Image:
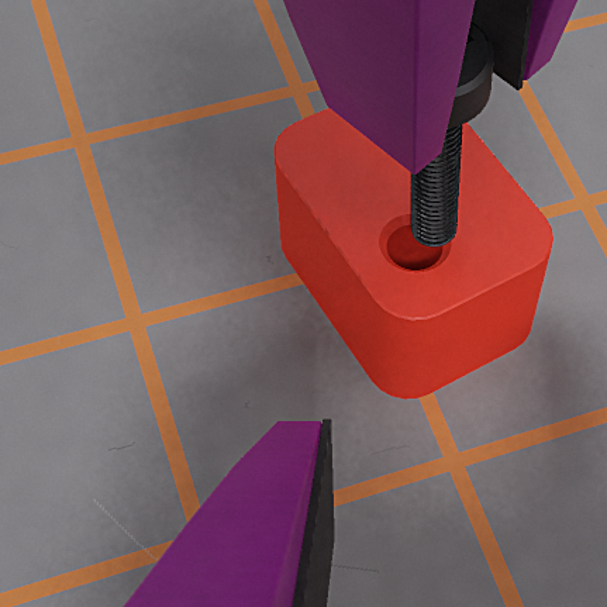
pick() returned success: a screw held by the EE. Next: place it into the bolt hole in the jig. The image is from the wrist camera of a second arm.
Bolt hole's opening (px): [415, 242]
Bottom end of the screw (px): [433, 228]
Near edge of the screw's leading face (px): [432, 247]
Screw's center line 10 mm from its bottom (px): [434, 193]
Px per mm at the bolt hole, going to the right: 5.9
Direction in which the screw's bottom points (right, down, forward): [0.00, 0.43, 0.90]
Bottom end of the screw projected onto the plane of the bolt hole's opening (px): [432, 235]
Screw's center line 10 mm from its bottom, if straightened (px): [437, 190]

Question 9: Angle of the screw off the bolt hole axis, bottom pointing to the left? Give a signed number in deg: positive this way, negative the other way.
-3

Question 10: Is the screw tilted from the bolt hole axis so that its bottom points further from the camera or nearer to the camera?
Further

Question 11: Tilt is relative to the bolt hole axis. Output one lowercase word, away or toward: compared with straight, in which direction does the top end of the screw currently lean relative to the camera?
toward

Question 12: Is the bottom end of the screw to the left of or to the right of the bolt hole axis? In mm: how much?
3 mm right

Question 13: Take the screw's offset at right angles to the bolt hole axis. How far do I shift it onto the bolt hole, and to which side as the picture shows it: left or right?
3 mm to the left

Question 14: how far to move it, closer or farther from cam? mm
closer, 2 mm

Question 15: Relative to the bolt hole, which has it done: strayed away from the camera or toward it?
away
